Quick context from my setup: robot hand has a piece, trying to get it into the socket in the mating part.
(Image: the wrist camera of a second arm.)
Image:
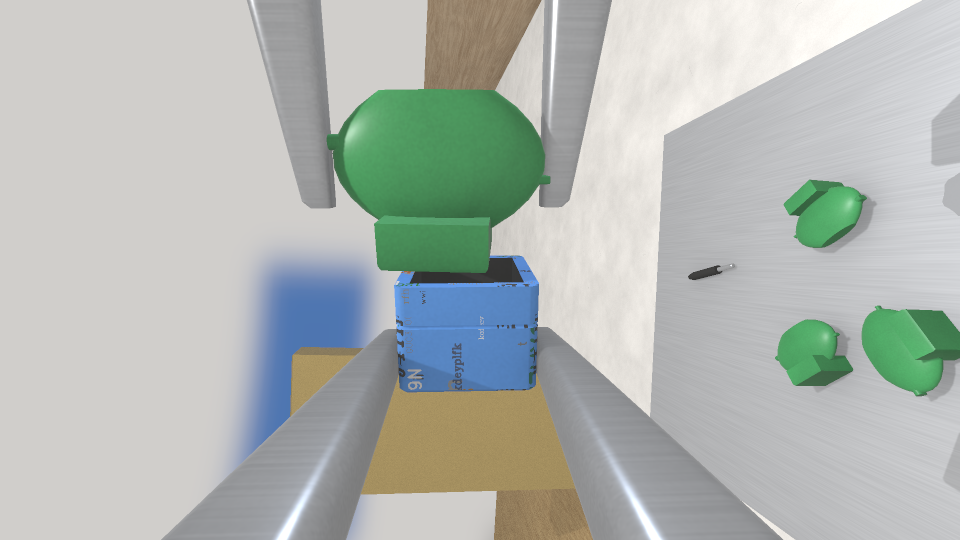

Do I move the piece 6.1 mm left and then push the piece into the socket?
No. That move goes the wrong way. Swing the piece's back end 5° away from the camera, pivoting on its tip. Twist it 5° counterclockwise, as seen from its back end. Move the piece 6.1 mm right. Then push it straight in.
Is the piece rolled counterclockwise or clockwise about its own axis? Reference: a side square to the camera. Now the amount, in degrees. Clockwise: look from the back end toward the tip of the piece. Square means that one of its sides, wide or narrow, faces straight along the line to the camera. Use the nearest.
clockwise, 9°
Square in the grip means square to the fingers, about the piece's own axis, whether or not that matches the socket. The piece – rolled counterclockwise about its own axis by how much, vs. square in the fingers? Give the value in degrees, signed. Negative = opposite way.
-5
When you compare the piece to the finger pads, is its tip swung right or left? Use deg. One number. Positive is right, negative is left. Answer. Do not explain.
0
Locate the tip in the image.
[440, 256]
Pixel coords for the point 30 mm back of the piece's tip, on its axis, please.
[437, 121]
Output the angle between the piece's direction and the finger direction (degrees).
5°
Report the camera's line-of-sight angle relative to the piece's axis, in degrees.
73°
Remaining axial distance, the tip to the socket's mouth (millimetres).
3.2 mm
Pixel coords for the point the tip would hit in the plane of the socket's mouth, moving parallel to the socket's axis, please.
[441, 269]
